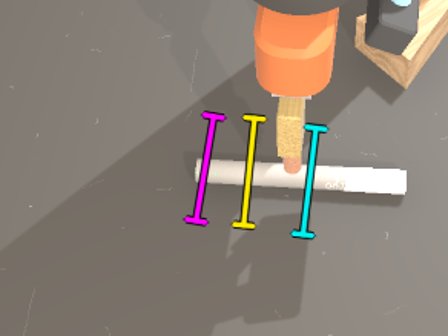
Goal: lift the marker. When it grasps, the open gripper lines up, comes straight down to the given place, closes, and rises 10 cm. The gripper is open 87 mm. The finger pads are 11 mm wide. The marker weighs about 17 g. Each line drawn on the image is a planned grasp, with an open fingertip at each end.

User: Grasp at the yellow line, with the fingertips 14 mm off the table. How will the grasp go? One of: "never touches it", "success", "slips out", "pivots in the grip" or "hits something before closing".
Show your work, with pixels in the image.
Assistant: Open fingertips: [243, 225] and [254, 118]
Way in: clear.
The fingers overlap it by 2 mm from their tips.
They meet a corner or a slope.
That's too steep for friction to hold.
Answer: slips out
